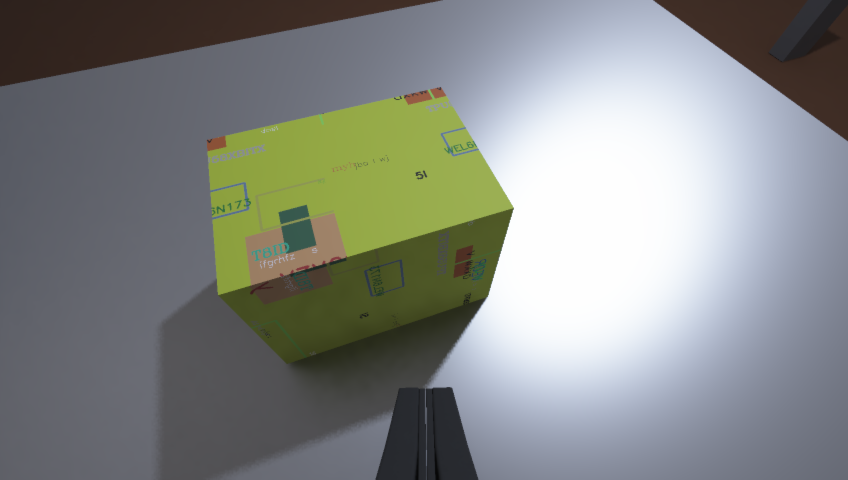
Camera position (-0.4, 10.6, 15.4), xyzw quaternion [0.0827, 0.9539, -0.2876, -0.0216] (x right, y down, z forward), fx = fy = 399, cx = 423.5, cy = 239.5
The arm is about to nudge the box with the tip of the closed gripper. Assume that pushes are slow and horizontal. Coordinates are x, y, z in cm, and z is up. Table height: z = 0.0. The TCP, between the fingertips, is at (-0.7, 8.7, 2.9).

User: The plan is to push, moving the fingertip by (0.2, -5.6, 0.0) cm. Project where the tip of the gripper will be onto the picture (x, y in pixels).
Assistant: (395, 258)

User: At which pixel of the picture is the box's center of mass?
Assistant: (363, 227)

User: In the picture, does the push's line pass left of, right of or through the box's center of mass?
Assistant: Right of it

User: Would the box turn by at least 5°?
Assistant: Yes.
